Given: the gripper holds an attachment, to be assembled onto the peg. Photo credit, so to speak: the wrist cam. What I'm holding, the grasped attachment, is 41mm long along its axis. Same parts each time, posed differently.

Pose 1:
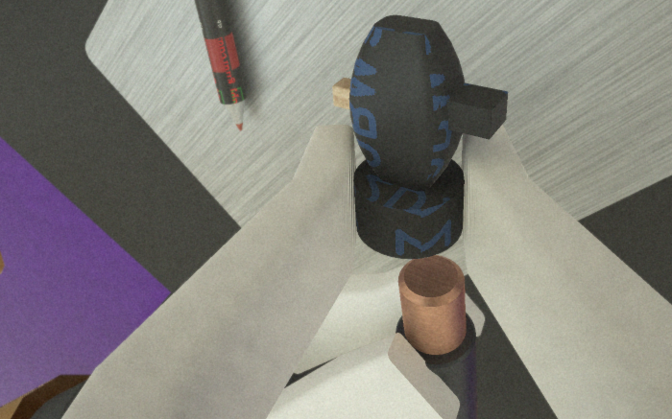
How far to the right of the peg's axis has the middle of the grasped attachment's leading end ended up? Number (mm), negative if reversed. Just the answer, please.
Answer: -3.3
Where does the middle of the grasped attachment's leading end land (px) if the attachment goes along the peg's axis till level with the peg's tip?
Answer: [414, 278]

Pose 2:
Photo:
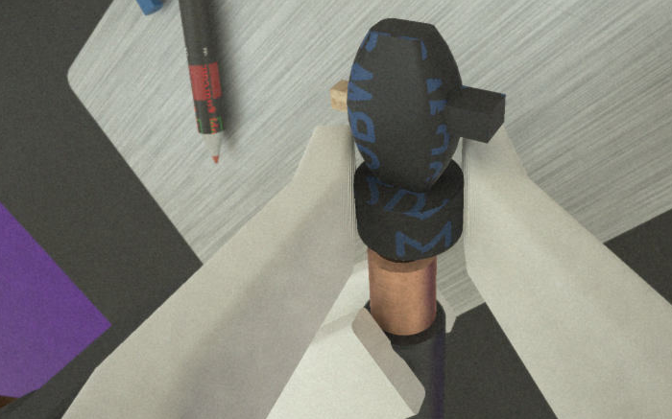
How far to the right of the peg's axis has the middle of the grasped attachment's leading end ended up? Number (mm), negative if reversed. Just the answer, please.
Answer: +1.6
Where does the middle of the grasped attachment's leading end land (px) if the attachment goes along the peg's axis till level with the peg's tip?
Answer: [409, 244]

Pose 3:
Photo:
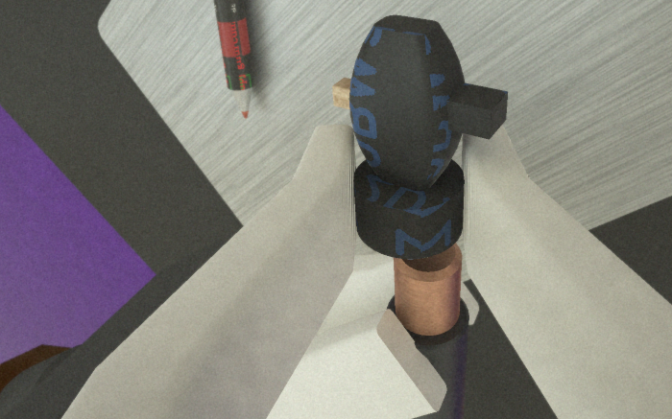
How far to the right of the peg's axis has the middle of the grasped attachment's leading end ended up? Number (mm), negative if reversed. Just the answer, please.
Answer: -3.5
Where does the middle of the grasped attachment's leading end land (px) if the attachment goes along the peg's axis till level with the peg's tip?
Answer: [409, 253]

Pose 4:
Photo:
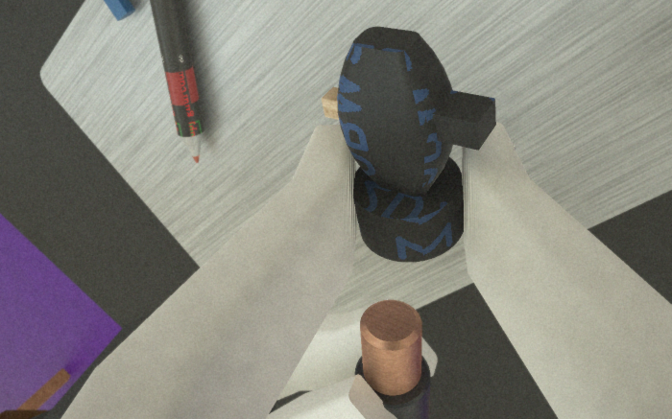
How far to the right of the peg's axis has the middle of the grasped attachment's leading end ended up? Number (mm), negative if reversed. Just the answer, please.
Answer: +4.7
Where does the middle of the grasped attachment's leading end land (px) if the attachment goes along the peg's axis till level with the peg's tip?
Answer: [412, 319]
